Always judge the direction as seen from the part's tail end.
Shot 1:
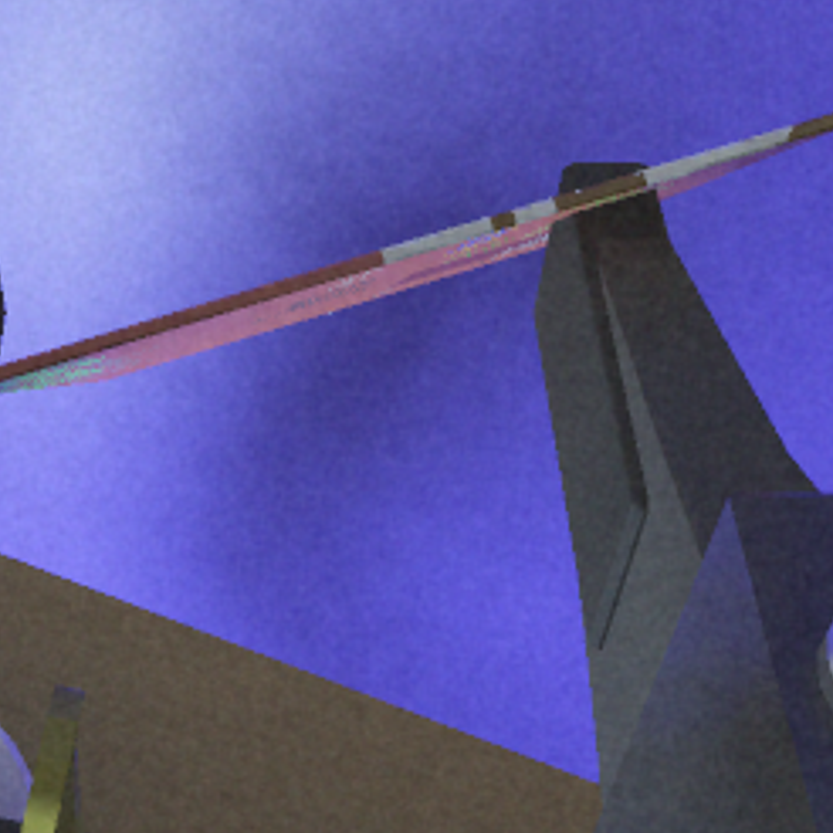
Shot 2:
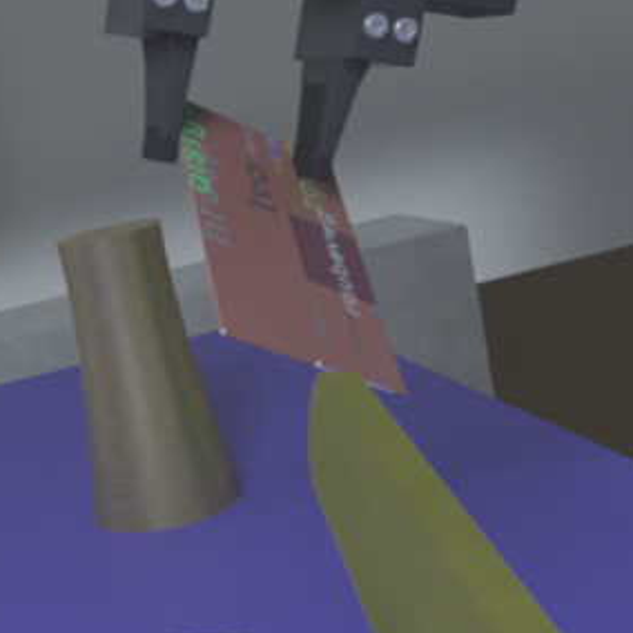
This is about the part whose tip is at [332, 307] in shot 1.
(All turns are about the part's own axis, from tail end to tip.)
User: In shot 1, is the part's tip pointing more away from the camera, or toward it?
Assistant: away
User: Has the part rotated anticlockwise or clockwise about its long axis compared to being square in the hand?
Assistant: anticlockwise
